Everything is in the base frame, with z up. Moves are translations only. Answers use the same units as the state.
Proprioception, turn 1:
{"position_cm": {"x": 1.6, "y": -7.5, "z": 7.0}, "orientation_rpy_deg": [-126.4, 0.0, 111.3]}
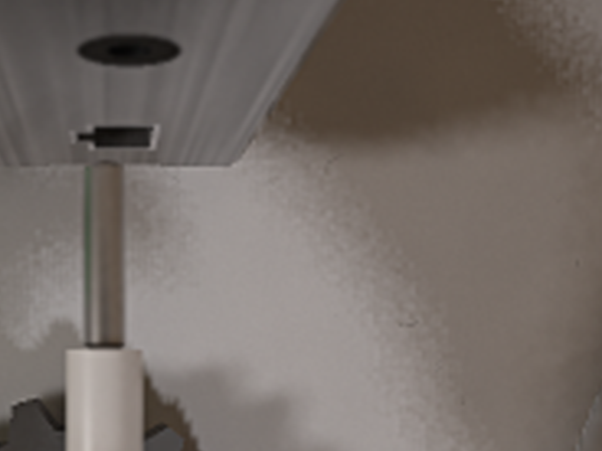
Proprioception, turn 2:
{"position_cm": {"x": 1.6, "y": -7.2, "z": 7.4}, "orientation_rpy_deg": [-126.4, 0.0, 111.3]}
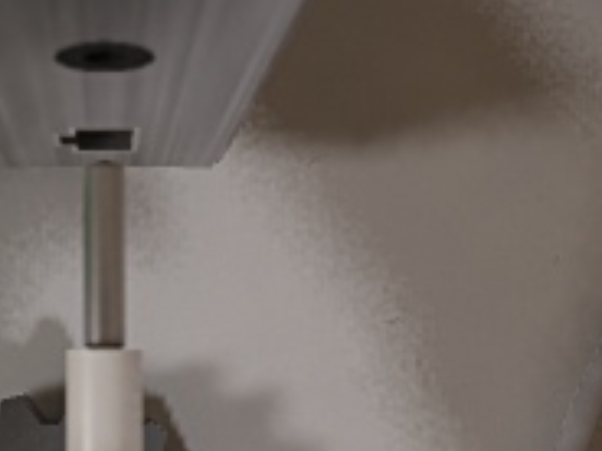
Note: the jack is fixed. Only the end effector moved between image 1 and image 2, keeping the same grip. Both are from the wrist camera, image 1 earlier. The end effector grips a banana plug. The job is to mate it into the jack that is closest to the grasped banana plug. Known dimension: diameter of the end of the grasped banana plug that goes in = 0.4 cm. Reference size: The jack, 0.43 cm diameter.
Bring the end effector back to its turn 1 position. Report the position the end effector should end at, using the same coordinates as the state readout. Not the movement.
{"x": 1.6, "y": -7.5, "z": 7.0}
